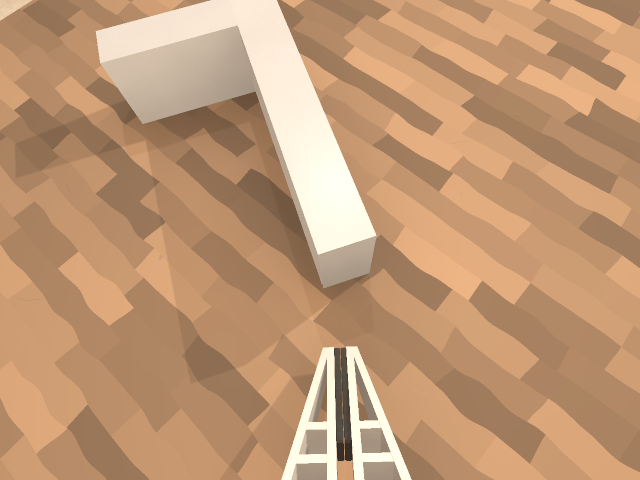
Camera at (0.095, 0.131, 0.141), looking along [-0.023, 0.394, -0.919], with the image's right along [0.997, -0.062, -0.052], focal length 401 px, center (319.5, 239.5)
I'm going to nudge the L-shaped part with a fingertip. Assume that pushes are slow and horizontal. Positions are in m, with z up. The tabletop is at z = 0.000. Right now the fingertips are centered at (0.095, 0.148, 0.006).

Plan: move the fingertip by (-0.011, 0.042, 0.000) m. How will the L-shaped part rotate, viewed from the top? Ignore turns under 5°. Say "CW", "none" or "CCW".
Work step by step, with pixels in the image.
The push goes from (340, 356) to (301, 239).
In the image, it goes mostly up.
The center of mass is at (257, 107). Projected to the push's height, it's at (263, 126).
The push's line passes through the center of mass.
Pushing up, through the center of mass, slides it with almost no turn.
Answer: none
